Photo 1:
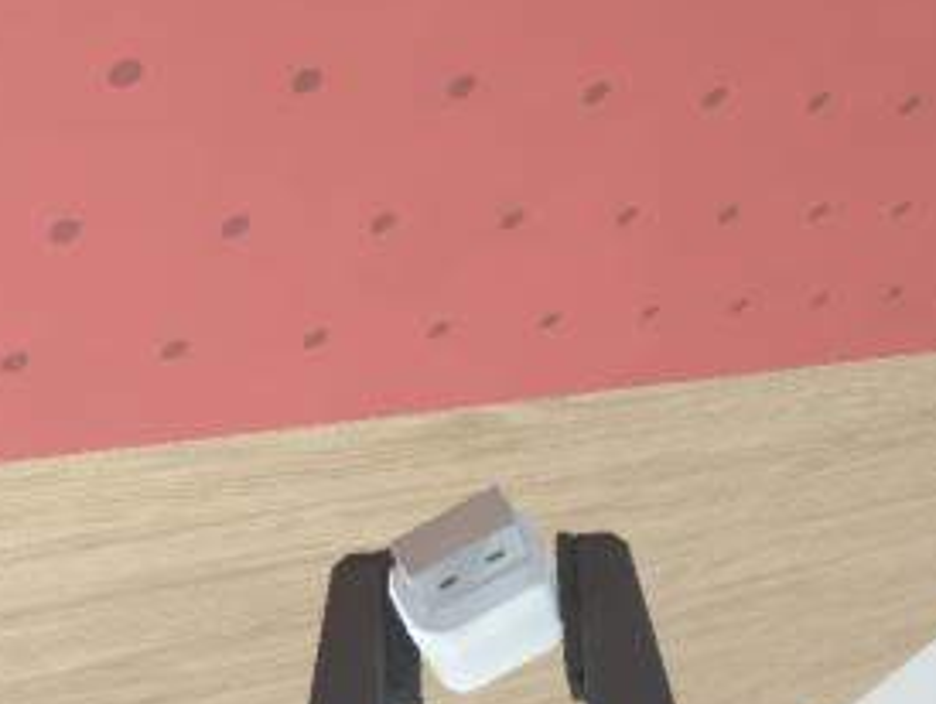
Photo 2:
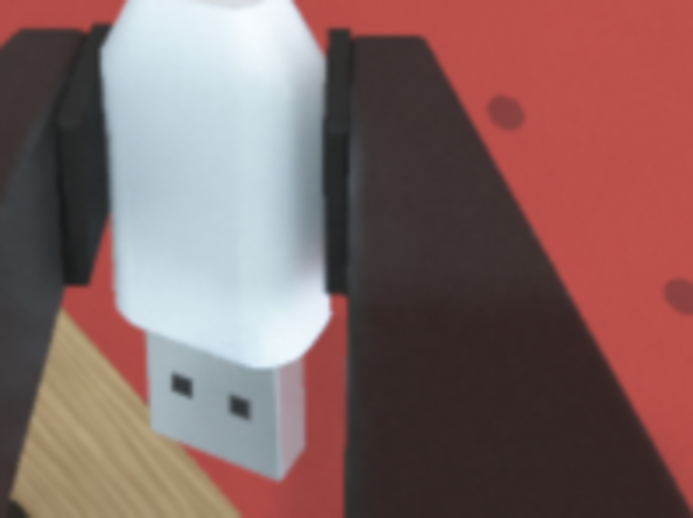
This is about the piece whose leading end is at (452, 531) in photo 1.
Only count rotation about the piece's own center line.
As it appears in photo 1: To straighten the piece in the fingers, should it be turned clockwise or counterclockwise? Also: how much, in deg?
clockwise, 25.0°

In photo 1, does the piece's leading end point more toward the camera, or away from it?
toward
